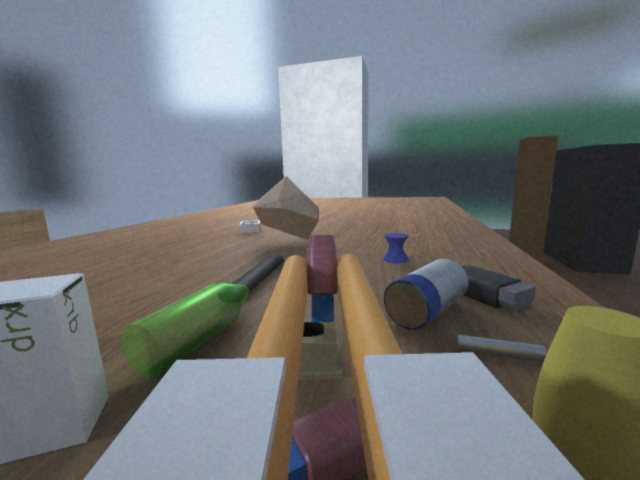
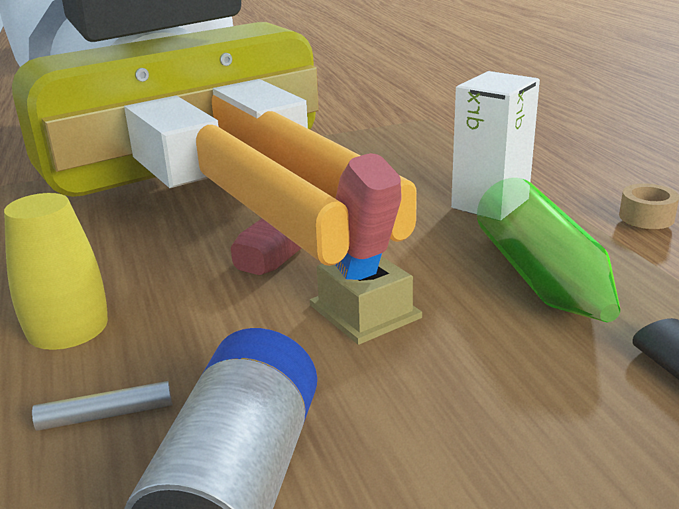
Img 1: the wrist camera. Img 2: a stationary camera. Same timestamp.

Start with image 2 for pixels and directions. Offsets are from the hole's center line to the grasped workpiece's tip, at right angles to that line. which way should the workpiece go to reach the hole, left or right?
right

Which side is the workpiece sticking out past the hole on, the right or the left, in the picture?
left

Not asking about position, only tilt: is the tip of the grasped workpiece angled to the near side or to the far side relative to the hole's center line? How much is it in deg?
far side, 18°

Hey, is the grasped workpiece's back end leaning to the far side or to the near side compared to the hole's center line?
near side

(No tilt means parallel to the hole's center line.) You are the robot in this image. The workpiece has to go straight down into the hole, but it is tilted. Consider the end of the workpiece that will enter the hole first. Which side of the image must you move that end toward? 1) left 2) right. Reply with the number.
2

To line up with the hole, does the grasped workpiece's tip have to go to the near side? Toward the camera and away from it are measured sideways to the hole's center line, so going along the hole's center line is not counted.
no
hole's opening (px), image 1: [312, 328]
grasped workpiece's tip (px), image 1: [323, 320]
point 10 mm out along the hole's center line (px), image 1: [311, 307]
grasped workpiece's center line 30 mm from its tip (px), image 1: [321, 250]
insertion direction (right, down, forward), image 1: [0.03, 0.98, 0.21]
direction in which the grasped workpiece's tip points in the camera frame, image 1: [0.02, 0.99, -0.15]
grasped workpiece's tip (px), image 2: [351, 264]
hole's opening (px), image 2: [363, 270]
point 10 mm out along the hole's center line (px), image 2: [363, 240]
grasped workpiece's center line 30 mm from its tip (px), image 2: [370, 188]
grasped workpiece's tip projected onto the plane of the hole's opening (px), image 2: [351, 275]
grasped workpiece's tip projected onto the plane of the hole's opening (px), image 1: [323, 328]
